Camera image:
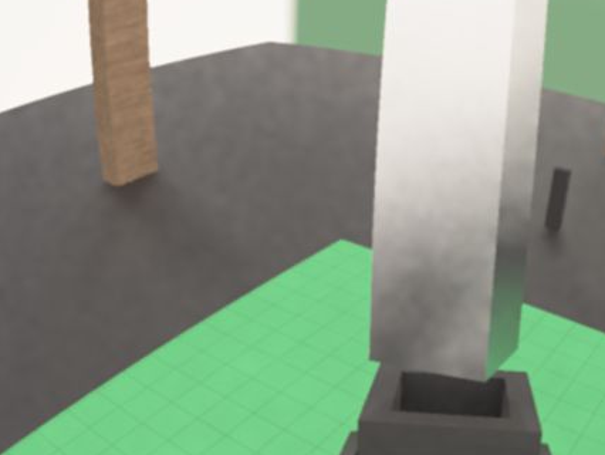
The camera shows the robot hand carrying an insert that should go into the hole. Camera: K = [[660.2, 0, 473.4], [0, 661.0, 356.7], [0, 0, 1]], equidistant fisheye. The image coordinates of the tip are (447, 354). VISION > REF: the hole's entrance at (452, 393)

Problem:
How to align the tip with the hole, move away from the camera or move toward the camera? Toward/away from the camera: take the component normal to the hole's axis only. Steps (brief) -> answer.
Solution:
Tip at (447, 354), hole at (452, 393)
Gap along the axis ≈ 11.4 mm
Pushed straight in, it lands at (444, 398)
Its miss has a component of 6.0 px toward the camera
Scale that way ≈ 1.46 px/mm
Offset = 6.0 / 1.46 = 4.1 mm
Answer: away
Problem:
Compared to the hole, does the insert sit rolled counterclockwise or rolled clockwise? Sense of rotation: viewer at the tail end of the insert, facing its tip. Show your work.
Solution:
Across its tip, its midline runs from (394, 345) to (502, 364)
Matched to the hole, that would run from (389, 350) to (505, 358)
So it's rolled about 19° clockwise
Answer: clockwise
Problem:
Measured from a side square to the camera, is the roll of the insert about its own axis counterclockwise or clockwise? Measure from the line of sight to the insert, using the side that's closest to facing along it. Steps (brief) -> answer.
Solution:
Across its tip, its midline runs from (394, 345) to (502, 364)
Square to the camera, that would run from (389, 350) to (505, 358)
So it's rolled about 20° clockwise
Answer: clockwise
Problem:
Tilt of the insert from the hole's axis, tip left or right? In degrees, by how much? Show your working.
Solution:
Tip at (447, 354)
50 mm back along its center line: (461, 141)
If it were straight, that would be at (461, 141)
The difference has a component of 0.0 px right
At about 4.47 px/mm, that's 0.0 / 4.47 = 0.0 mm
Its tail end leans asin(0.0 / 50) = 0° that way
Answer: 0 degrees
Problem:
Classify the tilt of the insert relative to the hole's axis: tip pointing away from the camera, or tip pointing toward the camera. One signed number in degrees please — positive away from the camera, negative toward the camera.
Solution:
0
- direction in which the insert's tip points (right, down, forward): [-0.07, 0.95, 0.30]
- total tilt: 0 degrees
